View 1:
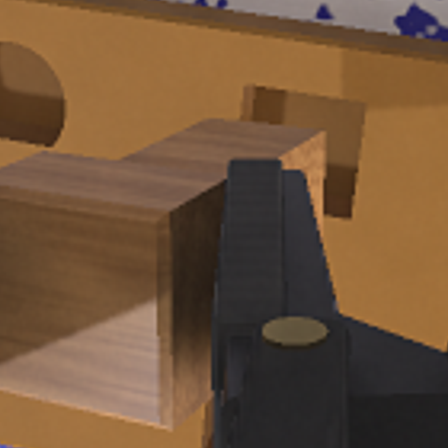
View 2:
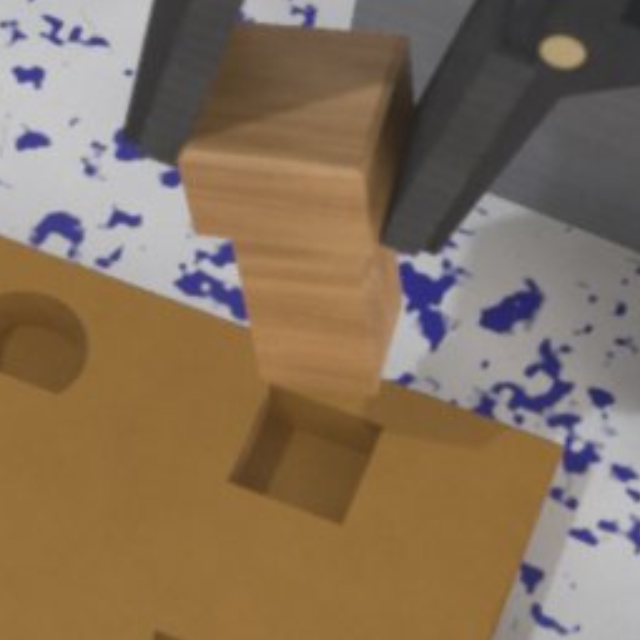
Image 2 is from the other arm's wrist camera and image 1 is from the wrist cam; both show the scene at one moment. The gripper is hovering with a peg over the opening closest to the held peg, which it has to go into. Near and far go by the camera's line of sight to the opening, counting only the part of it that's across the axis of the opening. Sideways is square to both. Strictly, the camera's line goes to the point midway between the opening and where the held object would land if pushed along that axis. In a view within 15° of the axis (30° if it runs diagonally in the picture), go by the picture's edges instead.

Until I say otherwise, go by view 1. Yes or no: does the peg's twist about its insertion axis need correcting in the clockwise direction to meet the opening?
Yes

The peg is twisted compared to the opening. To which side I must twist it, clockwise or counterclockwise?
Clockwise

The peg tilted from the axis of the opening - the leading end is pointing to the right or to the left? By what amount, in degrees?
12.4° right

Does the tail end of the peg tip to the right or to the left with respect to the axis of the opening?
Left

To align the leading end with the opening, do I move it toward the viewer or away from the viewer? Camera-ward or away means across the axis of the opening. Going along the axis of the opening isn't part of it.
Away

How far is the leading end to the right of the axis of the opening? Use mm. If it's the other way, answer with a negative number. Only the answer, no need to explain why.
-1.7

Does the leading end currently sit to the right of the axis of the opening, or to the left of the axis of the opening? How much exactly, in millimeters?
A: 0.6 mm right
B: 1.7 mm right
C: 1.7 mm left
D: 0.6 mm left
C

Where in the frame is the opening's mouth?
x=298, y=152

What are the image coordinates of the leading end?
x=265, y=184

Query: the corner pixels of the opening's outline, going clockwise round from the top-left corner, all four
x=244, y=83, x=367, y=102, x=350, y=220, x=231, y=200

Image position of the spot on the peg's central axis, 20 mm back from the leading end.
x=197, y=226

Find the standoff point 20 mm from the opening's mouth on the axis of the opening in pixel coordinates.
x=275, y=192

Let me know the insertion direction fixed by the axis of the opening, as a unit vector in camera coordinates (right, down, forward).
[0.17, -0.18, 0.97]

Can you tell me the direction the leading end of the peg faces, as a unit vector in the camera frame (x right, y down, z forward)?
[0.39, -0.14, 0.91]

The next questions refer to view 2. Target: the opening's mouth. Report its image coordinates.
x=306, y=453

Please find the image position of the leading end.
x=332, y=342

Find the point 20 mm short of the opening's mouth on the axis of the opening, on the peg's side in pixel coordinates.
x=321, y=386

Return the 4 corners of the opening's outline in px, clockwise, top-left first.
x=271, y=383, x=384, y=426, x=342, y=526, x=226, y=481

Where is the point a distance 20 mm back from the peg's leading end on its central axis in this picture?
x=318, y=251

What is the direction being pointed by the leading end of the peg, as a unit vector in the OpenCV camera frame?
[0.18, 0.48, 0.86]

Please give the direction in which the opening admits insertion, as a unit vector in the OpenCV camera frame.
[-0.03, 0.40, 0.91]

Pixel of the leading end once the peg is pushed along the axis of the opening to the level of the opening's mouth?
x=310, y=435

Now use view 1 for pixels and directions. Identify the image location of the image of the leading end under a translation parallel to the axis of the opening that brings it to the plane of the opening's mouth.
x=297, y=131
